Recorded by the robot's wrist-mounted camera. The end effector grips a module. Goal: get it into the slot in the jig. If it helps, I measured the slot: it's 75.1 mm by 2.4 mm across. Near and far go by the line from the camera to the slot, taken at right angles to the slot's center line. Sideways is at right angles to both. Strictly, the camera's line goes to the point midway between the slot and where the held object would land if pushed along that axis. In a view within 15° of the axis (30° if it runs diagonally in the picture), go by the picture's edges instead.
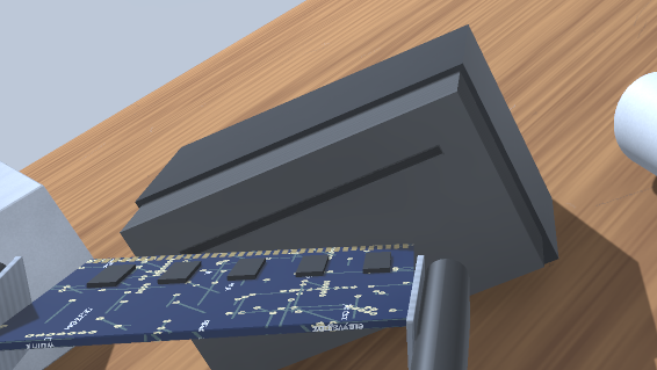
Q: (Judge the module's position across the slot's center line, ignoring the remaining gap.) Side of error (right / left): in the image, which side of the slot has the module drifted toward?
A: Left

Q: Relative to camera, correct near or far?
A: Near

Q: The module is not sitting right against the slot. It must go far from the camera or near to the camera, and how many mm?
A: Near to the camera, by 6.5 mm.

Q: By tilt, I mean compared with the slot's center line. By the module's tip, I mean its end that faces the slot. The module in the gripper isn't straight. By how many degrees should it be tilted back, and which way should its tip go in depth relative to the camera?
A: 17.9°, tip toward the camera

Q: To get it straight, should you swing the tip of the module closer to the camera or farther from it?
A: closer

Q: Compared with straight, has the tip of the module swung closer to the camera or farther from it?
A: farther

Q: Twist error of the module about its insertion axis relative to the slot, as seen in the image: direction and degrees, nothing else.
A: clockwise 23.9°

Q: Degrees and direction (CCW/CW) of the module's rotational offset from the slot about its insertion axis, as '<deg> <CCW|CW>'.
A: 23.9 CW
